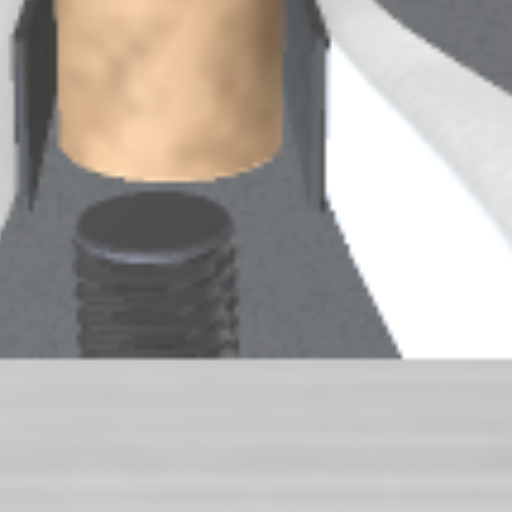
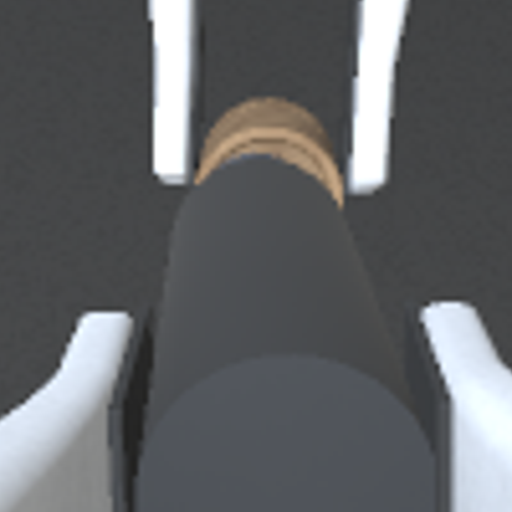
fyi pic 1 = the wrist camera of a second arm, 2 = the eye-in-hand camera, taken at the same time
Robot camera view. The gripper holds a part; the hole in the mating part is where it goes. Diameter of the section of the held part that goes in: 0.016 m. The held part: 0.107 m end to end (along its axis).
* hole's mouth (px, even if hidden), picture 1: (170, 142)
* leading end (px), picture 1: (153, 219)
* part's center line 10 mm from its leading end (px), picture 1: (157, 314)
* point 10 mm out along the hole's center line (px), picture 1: (171, 240)
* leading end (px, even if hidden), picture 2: (256, 209)
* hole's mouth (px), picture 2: (268, 202)
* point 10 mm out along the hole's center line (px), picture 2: (268, 216)
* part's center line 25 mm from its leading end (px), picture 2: (260, 248)
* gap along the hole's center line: 8 mm
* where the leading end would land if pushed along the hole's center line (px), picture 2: (256, 198)
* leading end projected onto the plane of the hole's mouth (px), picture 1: (153, 144)
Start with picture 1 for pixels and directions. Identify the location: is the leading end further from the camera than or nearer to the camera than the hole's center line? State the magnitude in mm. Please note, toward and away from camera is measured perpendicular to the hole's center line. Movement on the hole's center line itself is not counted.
0 mm
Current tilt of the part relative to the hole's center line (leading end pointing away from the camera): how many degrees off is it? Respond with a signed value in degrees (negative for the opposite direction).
0
